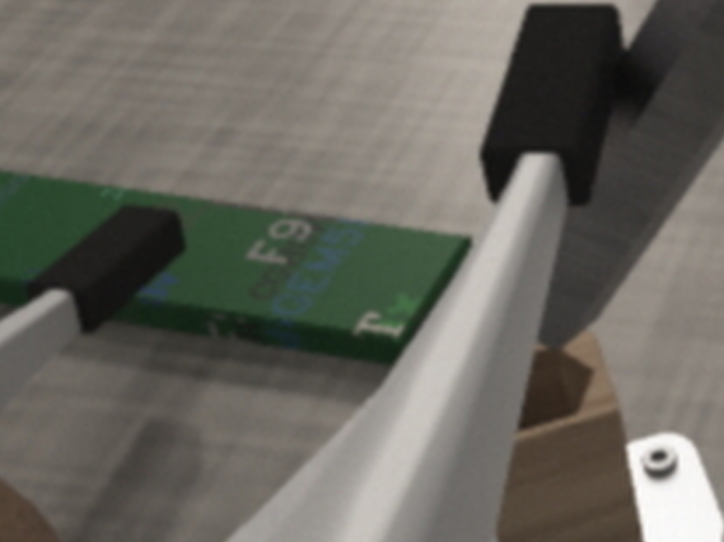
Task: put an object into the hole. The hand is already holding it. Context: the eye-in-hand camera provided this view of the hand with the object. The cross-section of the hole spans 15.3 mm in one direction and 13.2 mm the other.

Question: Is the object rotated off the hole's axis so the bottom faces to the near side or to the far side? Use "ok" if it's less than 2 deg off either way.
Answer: far side
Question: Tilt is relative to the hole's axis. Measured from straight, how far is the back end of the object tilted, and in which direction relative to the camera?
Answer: 20°, toward the camera
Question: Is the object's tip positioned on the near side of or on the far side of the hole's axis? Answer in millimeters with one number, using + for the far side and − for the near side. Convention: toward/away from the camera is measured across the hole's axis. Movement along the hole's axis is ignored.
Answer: -6.2
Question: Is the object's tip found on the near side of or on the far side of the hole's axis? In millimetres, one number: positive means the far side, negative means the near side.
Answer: -6.2
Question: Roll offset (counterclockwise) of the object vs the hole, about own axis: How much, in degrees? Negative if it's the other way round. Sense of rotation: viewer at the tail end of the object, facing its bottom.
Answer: -23
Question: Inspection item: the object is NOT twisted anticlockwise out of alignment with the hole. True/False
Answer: True
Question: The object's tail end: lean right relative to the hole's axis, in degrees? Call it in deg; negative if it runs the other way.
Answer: 26
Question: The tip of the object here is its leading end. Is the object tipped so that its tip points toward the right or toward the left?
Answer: Its tip points toward the left.
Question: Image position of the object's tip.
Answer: [542, 299]
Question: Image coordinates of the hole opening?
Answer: [536, 388]
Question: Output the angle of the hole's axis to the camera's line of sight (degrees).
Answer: 46
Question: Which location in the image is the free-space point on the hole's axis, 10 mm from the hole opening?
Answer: [523, 331]
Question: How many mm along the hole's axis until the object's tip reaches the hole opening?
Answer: 19.9 mm
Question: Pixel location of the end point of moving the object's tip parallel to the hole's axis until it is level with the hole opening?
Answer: [567, 415]
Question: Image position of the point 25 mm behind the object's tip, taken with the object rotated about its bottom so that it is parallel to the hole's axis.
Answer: [506, 134]
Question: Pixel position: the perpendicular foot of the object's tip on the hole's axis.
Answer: [509, 272]
